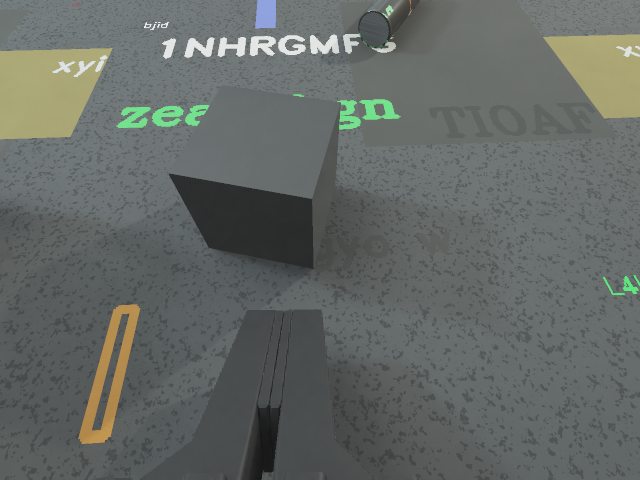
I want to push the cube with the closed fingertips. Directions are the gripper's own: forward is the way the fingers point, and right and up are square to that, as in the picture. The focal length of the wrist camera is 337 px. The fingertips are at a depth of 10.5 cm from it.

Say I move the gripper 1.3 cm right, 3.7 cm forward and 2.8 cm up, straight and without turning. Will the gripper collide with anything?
Yes
